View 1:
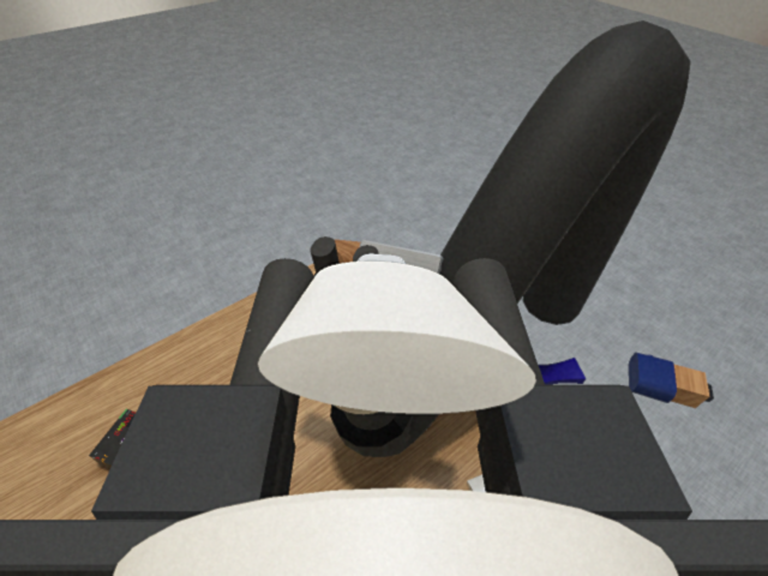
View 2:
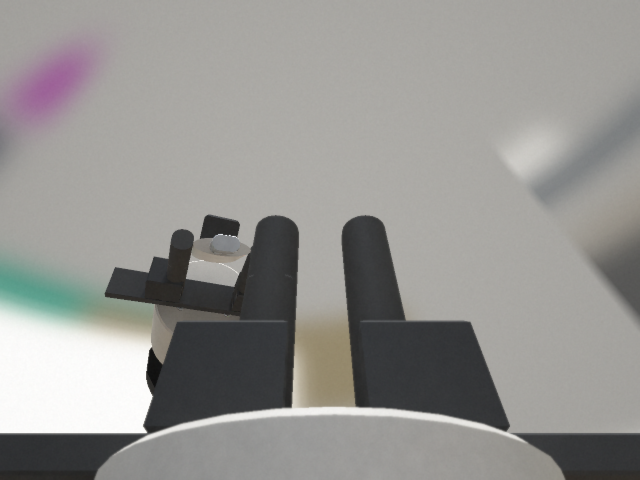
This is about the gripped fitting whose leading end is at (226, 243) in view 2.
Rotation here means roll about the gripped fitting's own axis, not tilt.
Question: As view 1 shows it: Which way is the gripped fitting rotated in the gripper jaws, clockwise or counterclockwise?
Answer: clockwise
